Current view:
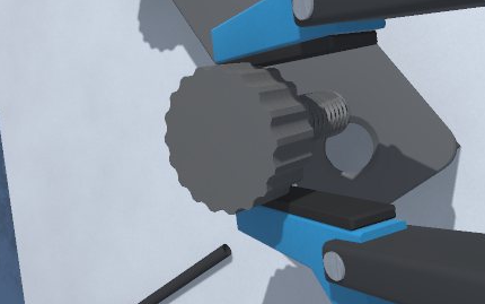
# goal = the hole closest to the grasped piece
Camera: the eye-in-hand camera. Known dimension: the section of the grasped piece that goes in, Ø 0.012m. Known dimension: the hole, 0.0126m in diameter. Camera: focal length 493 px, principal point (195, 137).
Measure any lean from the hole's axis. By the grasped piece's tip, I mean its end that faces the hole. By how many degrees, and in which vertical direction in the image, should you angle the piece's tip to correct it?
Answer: 12° down

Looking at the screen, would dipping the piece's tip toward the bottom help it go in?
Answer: Yes

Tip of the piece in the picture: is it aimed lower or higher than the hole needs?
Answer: higher

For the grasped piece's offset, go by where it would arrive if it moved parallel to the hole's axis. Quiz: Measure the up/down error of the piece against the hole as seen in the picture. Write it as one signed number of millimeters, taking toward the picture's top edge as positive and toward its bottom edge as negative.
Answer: +8.1 mm

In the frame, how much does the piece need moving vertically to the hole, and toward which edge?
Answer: 8.1 mm, toward the bottom edge

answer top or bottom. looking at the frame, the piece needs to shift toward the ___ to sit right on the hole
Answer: bottom

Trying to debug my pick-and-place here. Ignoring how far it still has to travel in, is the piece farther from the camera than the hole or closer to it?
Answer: Farther

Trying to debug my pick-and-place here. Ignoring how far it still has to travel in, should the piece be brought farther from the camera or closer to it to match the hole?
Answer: Closer

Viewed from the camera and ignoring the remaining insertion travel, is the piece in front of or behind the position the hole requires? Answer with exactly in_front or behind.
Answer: behind

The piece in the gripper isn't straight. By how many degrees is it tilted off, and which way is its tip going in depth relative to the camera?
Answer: 9°, tip toward the camera
